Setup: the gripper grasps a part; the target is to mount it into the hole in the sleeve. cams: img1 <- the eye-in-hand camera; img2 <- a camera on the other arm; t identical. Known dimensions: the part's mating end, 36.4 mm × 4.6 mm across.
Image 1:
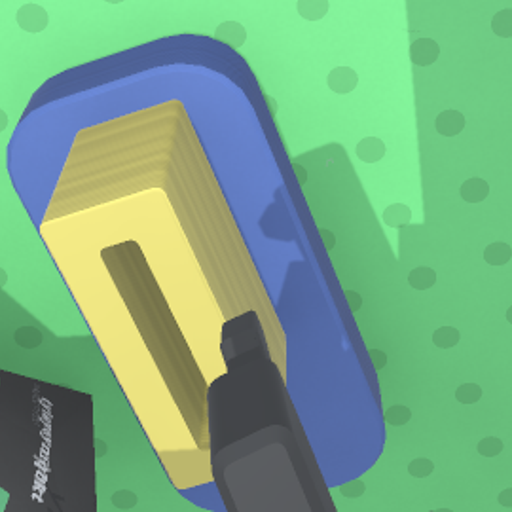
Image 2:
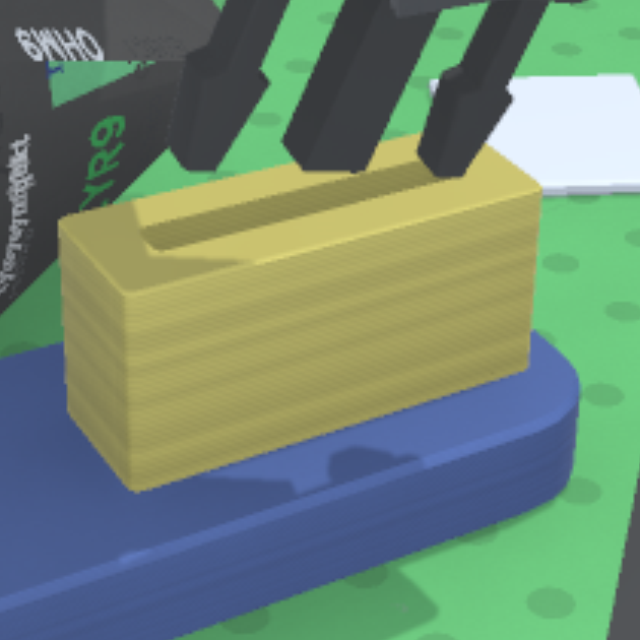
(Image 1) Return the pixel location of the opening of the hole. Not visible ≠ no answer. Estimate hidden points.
(169, 350)

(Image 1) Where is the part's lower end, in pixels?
(286, 435)

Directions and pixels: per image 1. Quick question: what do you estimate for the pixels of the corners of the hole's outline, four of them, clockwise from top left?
(97, 250), (135, 238), (235, 442), (200, 452)

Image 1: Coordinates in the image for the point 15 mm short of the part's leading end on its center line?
(302, 506)

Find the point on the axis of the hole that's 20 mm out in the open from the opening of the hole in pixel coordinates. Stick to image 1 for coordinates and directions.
(150, 477)

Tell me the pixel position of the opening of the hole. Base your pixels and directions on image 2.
(308, 200)

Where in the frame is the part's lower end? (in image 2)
(321, 160)

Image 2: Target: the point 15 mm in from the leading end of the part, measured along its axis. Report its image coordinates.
(381, 31)

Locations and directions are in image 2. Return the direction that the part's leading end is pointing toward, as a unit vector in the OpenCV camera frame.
[-0.42, 0.79, 0.45]

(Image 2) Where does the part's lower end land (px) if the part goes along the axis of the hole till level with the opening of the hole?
(318, 278)

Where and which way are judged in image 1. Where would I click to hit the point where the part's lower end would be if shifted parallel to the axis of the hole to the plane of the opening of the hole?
(285, 357)

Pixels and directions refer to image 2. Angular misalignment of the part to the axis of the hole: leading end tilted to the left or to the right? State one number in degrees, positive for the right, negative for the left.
-20.7

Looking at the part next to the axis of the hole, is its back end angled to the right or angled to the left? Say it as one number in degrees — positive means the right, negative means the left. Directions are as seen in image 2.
20.7

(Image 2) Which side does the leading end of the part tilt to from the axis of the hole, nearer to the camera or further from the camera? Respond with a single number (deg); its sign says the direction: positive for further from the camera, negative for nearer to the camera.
2.9

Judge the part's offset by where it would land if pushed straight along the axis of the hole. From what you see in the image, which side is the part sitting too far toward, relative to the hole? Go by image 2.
The right

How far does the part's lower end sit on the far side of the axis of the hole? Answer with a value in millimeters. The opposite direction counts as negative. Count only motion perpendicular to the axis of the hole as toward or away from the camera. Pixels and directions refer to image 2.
-16

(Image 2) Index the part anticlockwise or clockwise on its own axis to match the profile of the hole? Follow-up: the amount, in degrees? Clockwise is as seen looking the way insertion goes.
Clockwise, 1.4°

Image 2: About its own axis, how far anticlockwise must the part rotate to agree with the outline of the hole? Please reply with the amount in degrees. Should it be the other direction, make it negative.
-1.4

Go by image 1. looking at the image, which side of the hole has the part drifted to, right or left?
right

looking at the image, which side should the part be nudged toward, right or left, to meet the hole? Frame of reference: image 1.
left
